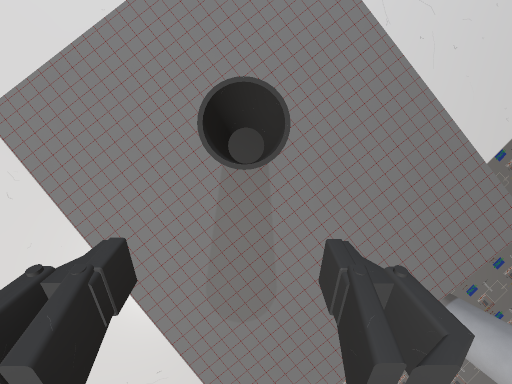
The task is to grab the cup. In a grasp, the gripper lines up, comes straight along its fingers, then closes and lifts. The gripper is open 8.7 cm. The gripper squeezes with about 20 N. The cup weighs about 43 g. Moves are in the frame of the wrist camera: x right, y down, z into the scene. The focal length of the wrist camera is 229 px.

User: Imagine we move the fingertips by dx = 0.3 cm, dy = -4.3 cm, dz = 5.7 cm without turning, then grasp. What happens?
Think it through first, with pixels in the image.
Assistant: Open fingertips: [180, 174] and [303, 176]
Their height above the table: 6.8 cm
Way in: clear.
The fingers overlap it by 1.0 cm from their tips.
They only catch its edge, so the first finger pushes it aside.
Answer: A finger catches its edge, and pushes it aside.
